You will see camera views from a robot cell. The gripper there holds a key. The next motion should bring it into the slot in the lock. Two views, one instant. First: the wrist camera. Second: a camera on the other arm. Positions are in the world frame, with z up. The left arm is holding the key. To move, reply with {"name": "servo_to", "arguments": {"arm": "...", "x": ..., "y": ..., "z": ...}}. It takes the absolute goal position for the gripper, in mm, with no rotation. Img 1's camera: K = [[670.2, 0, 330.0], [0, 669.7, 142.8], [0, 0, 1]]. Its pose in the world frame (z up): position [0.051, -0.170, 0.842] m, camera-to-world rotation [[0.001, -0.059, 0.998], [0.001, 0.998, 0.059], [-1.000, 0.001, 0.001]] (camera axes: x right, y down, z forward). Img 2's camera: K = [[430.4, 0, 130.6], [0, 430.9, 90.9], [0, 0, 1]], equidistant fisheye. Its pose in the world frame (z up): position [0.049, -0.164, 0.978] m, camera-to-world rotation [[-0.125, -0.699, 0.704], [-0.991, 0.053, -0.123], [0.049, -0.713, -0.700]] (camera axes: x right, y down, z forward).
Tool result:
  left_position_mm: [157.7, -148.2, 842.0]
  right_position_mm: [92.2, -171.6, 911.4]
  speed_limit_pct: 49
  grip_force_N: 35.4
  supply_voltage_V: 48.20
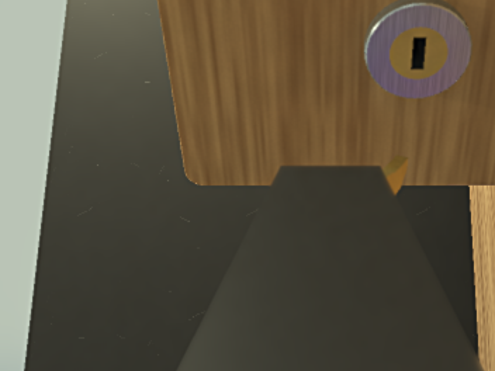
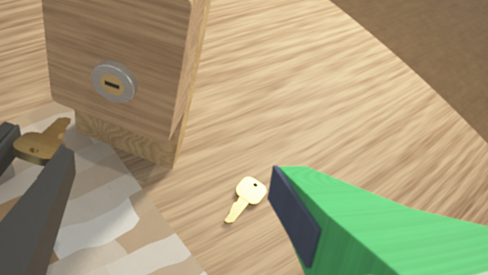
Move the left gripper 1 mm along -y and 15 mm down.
{"name": "servo_to", "arguments": {"arm": "left", "x": 157.7, "y": -149.2, "z": 827.0}}
